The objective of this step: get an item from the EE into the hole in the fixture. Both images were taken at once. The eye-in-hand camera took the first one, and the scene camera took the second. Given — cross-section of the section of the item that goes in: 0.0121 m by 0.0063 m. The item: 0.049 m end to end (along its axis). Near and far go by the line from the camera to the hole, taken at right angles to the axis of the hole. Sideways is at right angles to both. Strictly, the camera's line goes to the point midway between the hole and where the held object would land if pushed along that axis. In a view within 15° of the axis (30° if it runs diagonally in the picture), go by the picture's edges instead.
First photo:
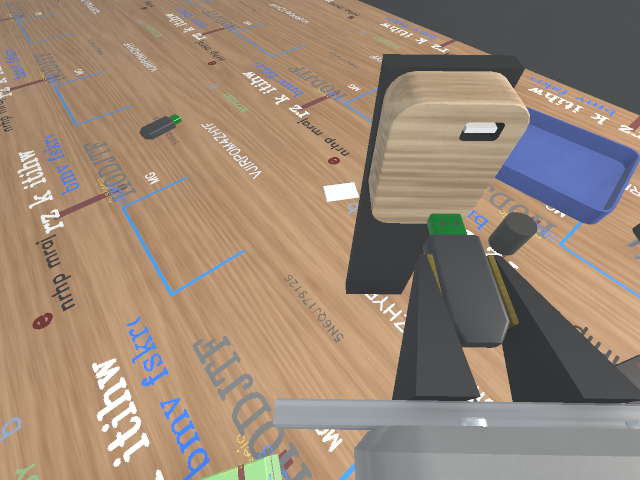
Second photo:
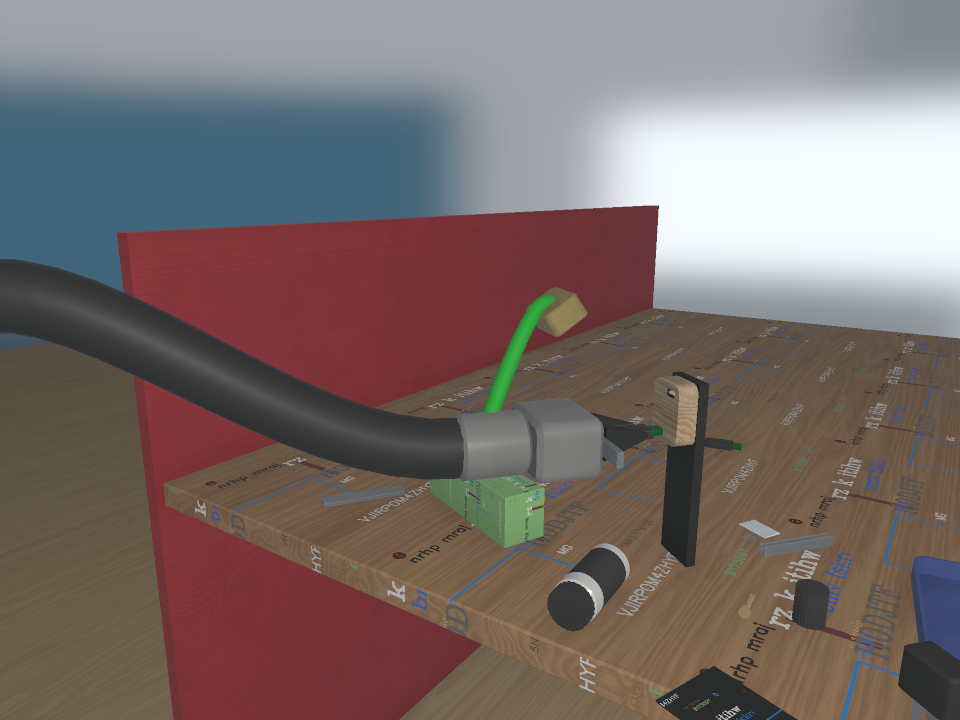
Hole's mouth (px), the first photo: (481, 131)
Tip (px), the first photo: (443, 218)
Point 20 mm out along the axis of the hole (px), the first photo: (503, 176)
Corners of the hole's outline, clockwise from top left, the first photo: (466, 122), (507, 122), (496, 141), (457, 140)
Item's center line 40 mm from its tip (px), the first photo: (471, 316)
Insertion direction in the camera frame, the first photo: [0.01, -0.82, 0.57]
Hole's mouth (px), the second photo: (670, 393)
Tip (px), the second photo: (659, 430)
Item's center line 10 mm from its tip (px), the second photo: (649, 431)
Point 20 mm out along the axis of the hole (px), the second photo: (650, 395)
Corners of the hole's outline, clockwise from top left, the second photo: (667, 387), (675, 391), (674, 399), (667, 395)
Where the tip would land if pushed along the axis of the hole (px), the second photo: (667, 429)
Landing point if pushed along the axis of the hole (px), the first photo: (439, 203)
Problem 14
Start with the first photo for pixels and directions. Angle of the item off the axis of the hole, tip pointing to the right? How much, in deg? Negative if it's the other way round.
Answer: 0
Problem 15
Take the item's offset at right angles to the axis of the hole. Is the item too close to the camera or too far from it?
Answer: Too far
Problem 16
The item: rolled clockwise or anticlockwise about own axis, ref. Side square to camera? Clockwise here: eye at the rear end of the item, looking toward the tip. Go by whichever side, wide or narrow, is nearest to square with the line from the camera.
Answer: Clockwise
